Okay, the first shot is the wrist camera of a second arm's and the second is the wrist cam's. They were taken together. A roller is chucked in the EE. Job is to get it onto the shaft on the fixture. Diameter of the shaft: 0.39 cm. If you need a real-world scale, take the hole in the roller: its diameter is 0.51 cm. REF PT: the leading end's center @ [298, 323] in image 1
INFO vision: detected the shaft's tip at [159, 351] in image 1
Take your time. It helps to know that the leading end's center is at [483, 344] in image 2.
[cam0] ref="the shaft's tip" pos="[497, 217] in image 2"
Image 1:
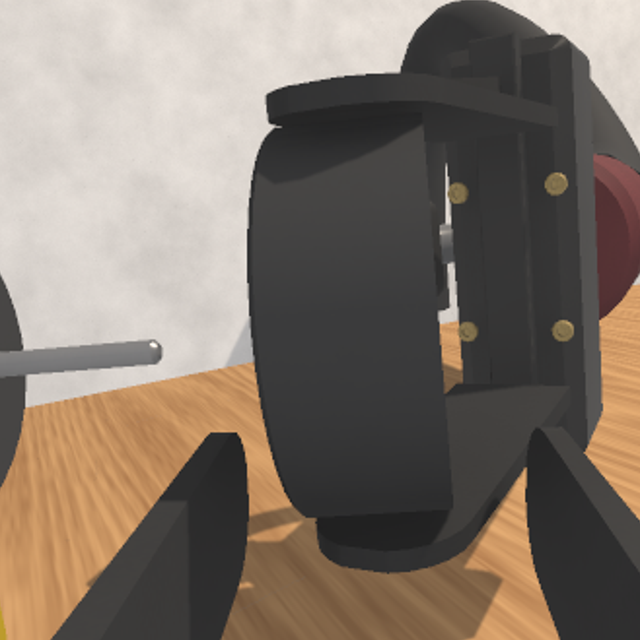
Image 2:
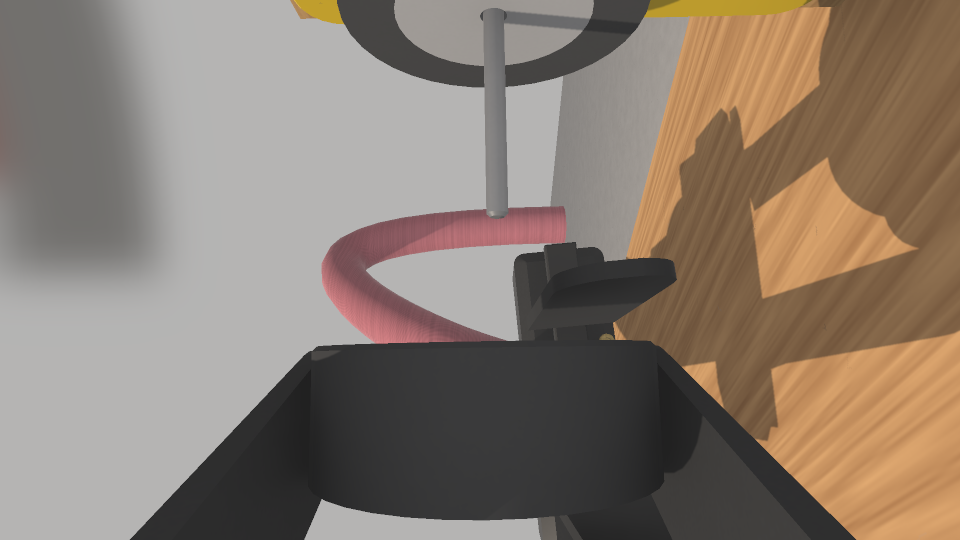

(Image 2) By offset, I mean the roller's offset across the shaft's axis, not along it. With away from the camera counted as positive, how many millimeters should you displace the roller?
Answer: -1.1 mm
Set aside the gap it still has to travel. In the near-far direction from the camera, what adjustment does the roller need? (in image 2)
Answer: Move it nearer the camera.
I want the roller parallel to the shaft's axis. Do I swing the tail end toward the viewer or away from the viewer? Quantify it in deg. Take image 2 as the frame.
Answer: 0°
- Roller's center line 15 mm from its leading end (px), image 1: [396, 315]
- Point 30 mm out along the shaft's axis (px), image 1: [348, 335]
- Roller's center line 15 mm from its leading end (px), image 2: [485, 432]
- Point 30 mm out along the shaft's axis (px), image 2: [500, 387]
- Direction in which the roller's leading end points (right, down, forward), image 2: [-0.02, -0.99, 0.15]
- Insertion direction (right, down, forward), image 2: [-0.01, -0.99, 0.15]
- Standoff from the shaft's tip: 22.6 mm
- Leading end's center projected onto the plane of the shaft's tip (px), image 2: [481, 218]
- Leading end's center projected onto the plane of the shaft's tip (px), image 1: [154, 335]
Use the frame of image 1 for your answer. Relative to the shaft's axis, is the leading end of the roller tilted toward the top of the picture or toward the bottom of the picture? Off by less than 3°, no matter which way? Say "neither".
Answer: neither
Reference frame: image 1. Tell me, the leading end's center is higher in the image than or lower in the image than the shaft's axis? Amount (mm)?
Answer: 2.6 mm higher
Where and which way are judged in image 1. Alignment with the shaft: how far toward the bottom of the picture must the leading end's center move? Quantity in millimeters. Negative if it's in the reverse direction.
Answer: 2.6
